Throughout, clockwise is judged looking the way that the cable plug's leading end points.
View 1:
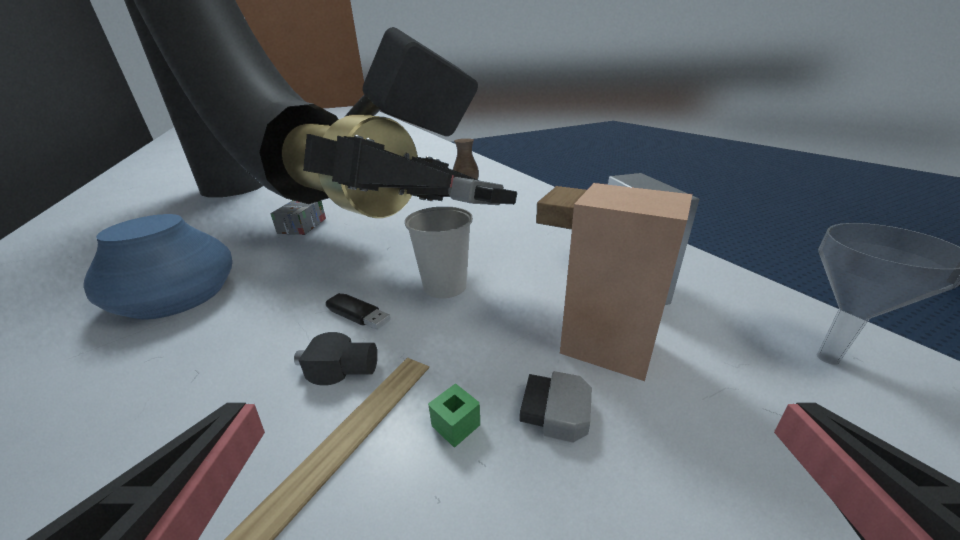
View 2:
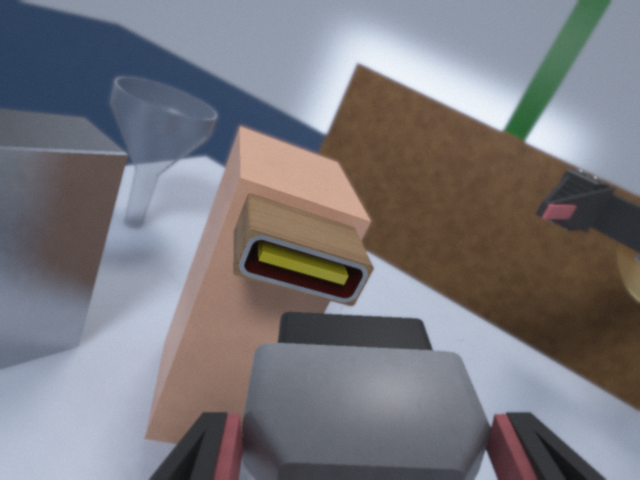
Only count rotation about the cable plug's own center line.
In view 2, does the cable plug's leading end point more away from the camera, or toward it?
Away
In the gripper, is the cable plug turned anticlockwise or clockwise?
Clockwise
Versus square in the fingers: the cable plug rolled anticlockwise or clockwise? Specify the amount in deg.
Clockwise, 3.4 degrees
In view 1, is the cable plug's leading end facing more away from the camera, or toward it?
Toward
